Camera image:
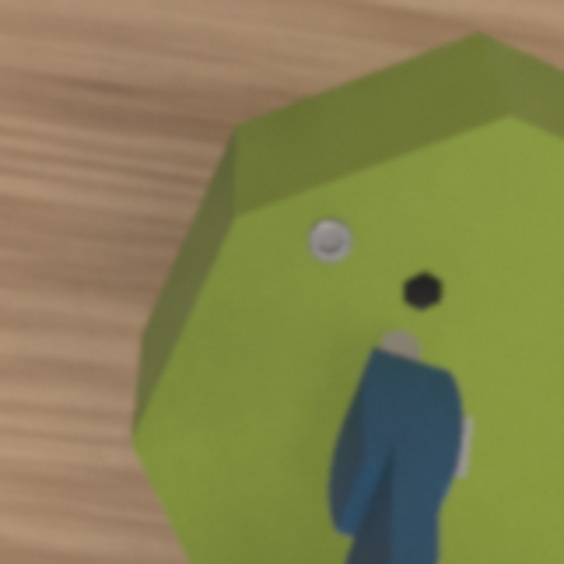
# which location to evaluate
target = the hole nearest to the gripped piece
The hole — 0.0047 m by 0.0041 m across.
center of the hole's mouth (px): (422, 291)
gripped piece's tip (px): (399, 344)
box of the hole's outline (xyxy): [402, 271, 443, 311]
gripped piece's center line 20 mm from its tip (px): (395, 445)
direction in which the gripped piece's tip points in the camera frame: [0.11, -0.59, 0.80]
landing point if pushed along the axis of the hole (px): (393, 307)
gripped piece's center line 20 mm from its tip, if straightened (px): (416, 446)

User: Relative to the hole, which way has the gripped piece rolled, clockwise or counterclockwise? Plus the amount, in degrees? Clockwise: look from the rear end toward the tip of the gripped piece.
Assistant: 16° clockwise

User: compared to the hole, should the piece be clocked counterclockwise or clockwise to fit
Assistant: counterclockwise

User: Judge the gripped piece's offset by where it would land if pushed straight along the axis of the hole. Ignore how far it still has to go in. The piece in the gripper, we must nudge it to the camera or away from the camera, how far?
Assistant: To the camera, 1.1 mm.

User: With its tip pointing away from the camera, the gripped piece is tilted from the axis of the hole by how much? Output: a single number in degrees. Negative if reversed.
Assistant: +1
